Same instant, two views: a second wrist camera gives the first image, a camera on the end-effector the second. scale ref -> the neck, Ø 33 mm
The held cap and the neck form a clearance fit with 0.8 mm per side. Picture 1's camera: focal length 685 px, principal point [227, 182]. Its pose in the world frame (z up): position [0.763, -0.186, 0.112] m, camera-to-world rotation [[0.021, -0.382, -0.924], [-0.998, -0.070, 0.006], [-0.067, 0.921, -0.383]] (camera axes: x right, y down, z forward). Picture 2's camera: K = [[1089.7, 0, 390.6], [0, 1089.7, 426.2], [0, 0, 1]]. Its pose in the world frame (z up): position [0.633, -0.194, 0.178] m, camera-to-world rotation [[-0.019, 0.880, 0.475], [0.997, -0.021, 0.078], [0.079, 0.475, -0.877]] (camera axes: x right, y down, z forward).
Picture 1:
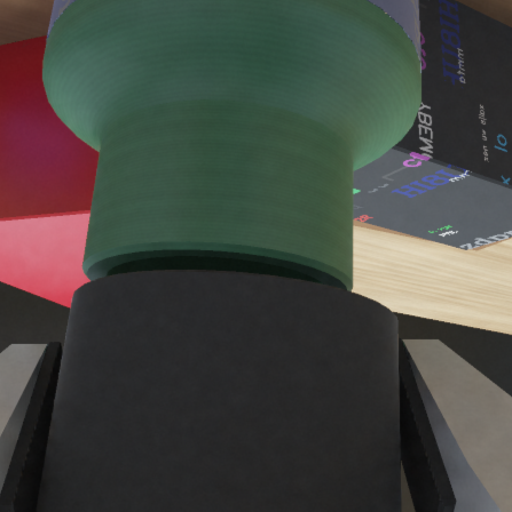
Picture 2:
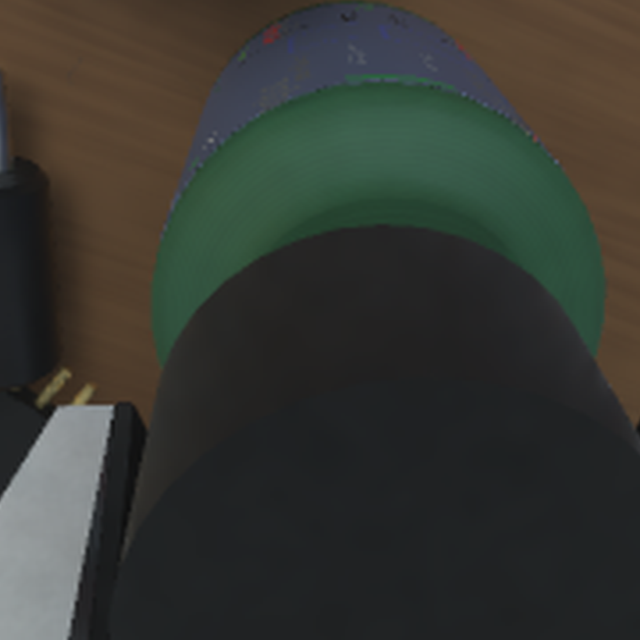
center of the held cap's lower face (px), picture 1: [234, 314]
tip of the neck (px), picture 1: [216, 288]
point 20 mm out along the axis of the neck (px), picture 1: [203, 463]
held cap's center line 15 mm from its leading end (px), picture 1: [224, 444]
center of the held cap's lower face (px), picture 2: [378, 437]
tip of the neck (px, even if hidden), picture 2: [401, 430]
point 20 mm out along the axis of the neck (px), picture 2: [424, 557]
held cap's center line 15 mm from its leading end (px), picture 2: [394, 534]
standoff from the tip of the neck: 3 mm
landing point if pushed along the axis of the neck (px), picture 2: [376, 422]
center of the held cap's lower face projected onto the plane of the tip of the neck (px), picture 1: [235, 291]
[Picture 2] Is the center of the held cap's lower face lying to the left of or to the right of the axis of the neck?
left
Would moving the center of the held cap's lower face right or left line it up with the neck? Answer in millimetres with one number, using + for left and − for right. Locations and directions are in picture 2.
-2
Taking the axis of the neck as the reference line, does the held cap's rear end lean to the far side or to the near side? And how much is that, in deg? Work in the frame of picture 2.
1 degree to the far side
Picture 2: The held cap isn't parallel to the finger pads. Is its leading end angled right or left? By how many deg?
5 degrees left
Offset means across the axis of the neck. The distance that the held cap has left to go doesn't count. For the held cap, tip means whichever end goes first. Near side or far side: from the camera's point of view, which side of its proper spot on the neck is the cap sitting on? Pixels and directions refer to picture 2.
Near side
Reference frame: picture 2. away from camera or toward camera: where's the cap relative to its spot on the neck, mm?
toward camera, 1 mm
